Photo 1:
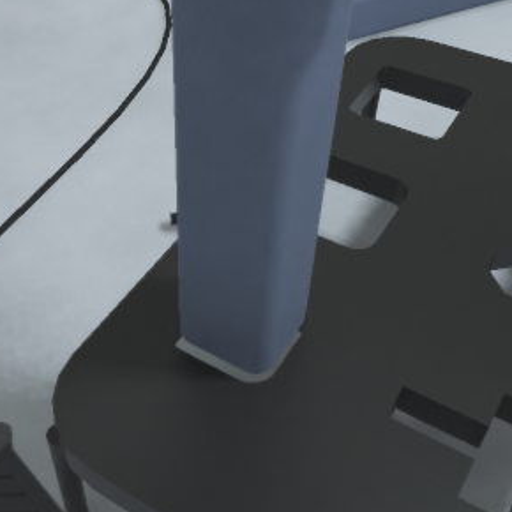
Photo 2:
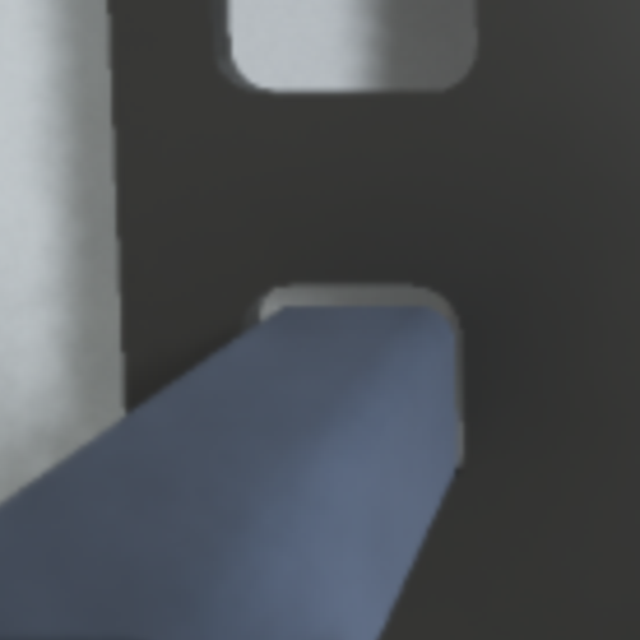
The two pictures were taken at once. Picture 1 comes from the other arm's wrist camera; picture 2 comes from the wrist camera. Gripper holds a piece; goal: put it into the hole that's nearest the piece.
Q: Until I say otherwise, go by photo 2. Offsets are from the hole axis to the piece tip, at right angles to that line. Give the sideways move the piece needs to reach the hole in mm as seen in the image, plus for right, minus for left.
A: -0.9 mm
